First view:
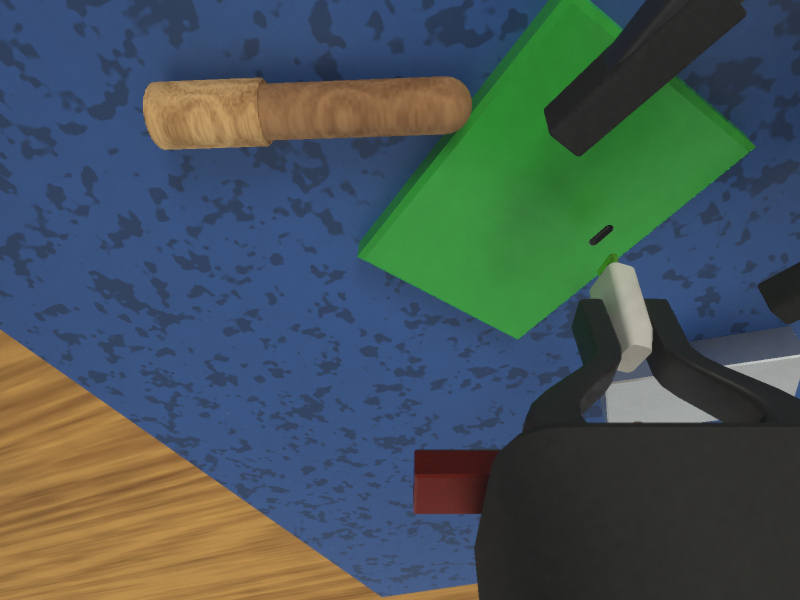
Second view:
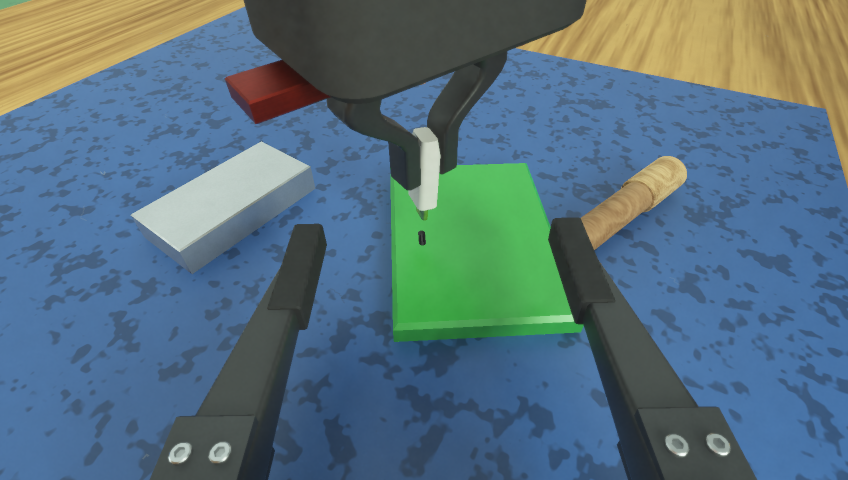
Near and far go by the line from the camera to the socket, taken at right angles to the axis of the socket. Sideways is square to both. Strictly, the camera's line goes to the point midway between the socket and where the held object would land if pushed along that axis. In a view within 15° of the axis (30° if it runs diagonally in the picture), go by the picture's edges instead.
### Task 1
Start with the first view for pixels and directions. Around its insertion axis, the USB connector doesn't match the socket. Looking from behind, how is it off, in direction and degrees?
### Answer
Counter-clockwise by 18°

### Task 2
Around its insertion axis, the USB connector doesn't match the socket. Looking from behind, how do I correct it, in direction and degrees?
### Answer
Clockwise by 18°

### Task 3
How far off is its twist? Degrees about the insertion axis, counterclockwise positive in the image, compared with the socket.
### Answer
+18

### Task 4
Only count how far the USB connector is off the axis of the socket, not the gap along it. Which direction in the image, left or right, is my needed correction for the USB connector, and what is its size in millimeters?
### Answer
Right, 1.2 mm

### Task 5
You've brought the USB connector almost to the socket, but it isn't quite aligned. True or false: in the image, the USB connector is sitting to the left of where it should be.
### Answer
True

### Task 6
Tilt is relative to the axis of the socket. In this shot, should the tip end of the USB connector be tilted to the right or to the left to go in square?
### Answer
It should be tilted to the left.

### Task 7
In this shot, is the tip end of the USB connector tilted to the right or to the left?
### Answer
It's tilted to the right.

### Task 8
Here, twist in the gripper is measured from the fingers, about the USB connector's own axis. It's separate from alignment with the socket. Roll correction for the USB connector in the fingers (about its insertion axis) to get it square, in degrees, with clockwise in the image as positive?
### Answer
-15°

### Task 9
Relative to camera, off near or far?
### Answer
Far
